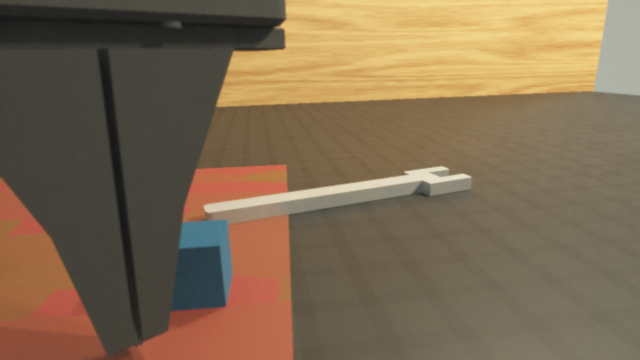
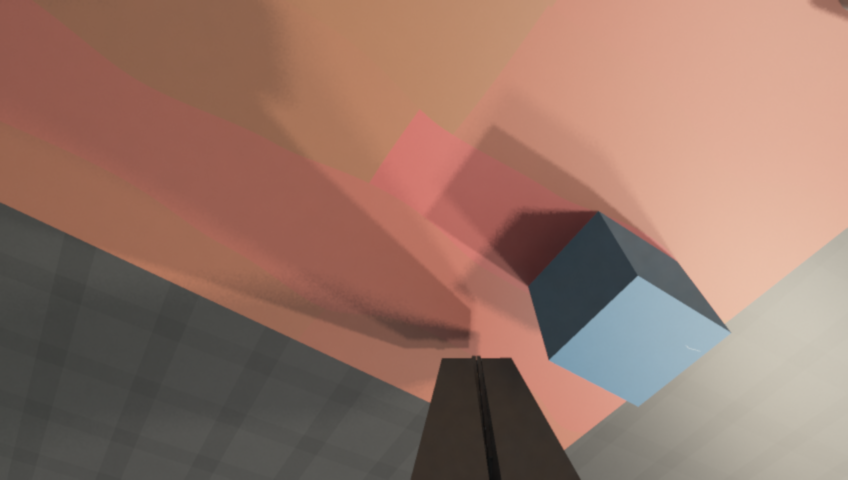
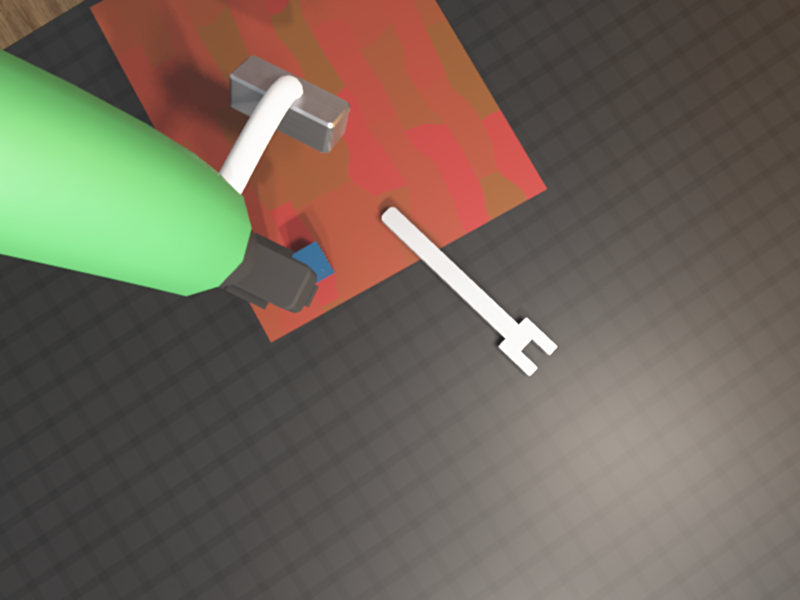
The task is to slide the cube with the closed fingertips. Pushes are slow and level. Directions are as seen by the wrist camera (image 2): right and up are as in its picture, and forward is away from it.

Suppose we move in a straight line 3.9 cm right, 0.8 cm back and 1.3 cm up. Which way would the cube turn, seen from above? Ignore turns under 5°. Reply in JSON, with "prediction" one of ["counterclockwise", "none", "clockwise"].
{"prediction": "counterclockwise"}
